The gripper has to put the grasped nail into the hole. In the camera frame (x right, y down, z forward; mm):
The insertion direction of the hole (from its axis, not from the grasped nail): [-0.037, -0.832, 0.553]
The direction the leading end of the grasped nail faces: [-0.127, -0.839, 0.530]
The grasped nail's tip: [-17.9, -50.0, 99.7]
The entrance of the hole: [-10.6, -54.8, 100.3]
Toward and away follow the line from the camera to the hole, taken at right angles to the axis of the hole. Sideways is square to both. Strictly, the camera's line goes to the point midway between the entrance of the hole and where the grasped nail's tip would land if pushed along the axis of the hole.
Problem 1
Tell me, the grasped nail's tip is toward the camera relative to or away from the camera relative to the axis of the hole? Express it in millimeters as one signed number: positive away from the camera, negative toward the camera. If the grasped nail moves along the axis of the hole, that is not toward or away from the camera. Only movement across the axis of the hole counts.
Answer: +4
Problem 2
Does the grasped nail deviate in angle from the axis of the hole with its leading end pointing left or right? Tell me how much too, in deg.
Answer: left, 5°
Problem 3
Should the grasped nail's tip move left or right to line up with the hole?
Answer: right
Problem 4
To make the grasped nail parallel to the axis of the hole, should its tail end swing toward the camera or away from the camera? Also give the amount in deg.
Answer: 0°
